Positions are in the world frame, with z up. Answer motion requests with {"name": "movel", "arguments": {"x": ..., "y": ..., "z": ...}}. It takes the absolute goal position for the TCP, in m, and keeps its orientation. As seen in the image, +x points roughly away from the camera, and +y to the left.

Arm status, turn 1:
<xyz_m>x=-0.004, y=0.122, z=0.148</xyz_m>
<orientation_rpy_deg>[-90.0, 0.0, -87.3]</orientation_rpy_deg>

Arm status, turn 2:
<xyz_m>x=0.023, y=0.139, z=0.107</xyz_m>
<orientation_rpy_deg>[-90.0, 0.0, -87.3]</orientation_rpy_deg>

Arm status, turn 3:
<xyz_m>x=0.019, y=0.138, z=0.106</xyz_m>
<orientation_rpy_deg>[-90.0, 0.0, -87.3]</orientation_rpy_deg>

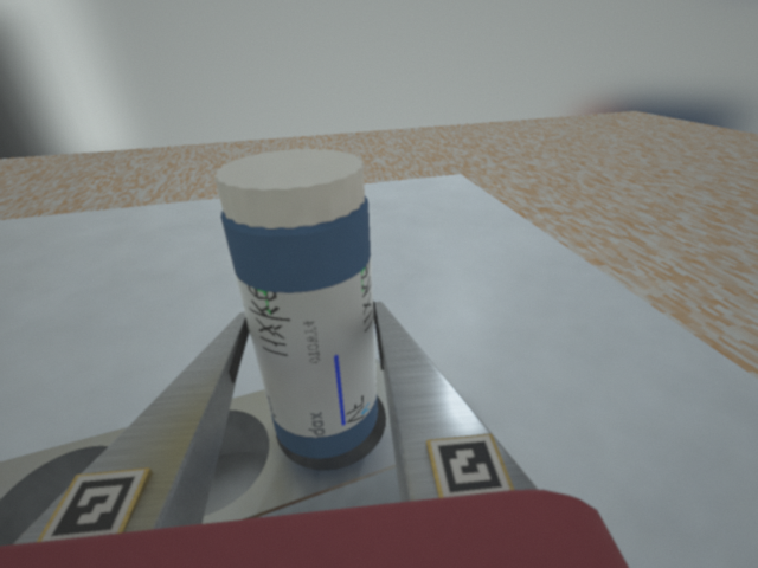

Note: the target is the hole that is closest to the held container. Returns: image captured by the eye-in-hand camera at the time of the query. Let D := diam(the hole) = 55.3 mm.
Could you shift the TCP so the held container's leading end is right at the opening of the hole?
{"name": "movel", "arguments": {"x": 0.016, "y": 0.135, "z": 0.105}}
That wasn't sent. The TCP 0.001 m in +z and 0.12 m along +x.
{"name": "movel", "arguments": {"x": 0.139, "y": 0.138, "z": 0.107}}
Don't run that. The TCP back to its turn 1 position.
{"name": "movel", "arguments": {"x": -0.004, "y": 0.122, "z": 0.148}}
